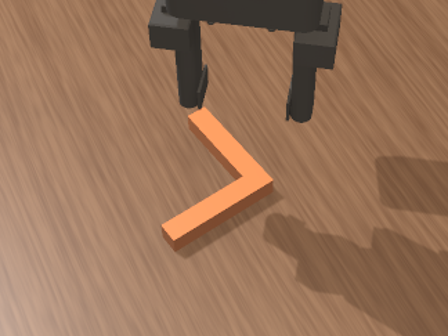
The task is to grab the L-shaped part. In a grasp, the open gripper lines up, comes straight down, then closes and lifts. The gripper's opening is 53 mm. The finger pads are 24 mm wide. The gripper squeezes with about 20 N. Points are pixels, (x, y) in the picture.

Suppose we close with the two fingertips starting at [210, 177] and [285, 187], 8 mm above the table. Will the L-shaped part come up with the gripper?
Yes.
